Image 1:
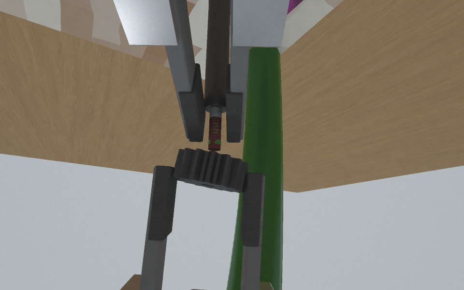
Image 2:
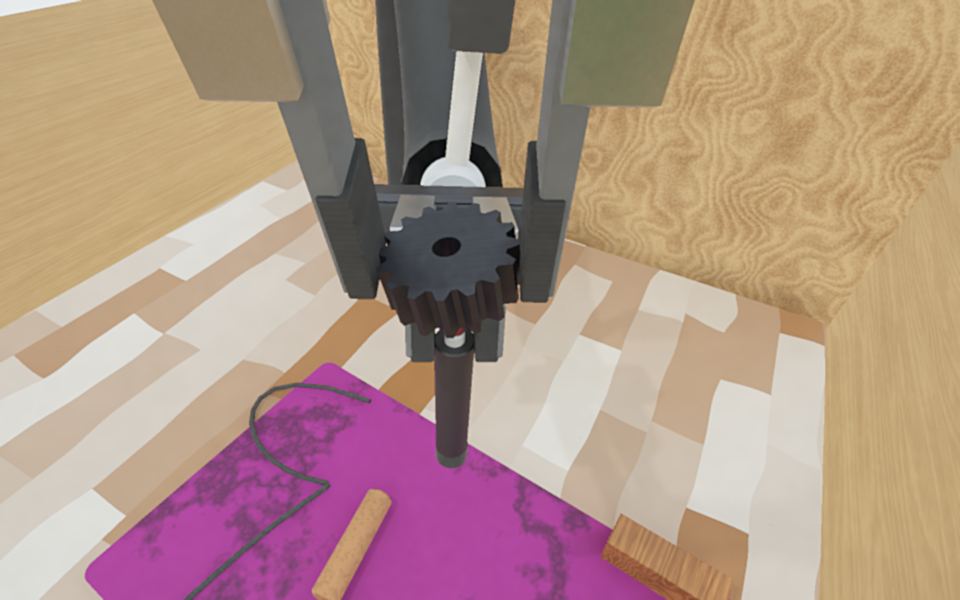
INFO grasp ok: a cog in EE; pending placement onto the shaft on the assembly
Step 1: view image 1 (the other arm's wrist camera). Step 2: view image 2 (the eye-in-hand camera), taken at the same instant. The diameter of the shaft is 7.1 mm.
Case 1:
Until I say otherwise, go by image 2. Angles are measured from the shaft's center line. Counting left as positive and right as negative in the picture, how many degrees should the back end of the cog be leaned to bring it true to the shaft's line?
-10.0°
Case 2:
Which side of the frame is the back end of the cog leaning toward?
Left
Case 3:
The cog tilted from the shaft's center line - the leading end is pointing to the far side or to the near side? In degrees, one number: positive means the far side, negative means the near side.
0.3
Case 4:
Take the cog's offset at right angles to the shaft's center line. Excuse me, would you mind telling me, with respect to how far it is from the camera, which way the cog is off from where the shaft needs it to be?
Too near the camera
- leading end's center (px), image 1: (213, 158)
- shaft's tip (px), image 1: (214, 149)
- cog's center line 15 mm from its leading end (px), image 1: (208, 184)
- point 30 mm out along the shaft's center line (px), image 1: (212, 203)
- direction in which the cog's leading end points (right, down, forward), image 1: [0.19, -0.95, 0.25]
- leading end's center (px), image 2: (455, 285)
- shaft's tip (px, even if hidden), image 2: (455, 290)
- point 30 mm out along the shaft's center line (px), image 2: (458, 214)
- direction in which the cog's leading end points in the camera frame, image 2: [0.12, 0.67, 0.73]
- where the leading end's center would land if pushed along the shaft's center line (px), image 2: (454, 295)
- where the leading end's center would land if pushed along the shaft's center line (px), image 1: (214, 150)
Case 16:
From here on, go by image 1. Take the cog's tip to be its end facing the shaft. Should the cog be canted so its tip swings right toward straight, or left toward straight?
Left
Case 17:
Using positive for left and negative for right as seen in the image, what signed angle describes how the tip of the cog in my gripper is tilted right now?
-10.0°
